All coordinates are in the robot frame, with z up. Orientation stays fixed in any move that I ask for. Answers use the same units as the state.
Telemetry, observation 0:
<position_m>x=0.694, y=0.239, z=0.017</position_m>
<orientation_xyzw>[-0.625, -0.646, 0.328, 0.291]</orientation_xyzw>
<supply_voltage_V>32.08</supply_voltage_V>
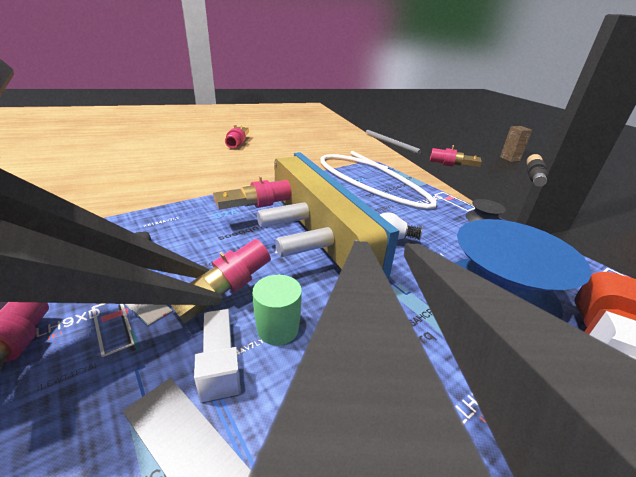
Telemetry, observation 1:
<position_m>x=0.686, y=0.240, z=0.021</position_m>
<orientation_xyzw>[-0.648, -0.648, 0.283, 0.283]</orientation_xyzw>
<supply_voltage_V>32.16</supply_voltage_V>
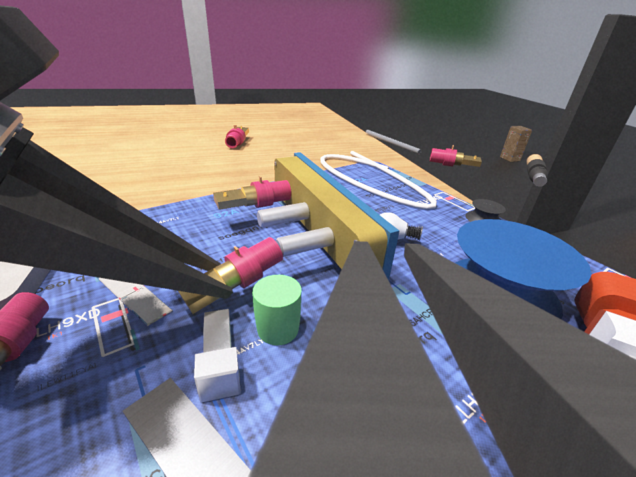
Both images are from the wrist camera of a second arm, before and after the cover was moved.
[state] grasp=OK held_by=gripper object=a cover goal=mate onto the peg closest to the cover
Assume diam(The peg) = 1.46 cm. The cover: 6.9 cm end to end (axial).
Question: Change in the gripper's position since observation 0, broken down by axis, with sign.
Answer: x=-0.008, y=0.001, z=0.004
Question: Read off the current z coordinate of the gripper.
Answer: 0.021 m
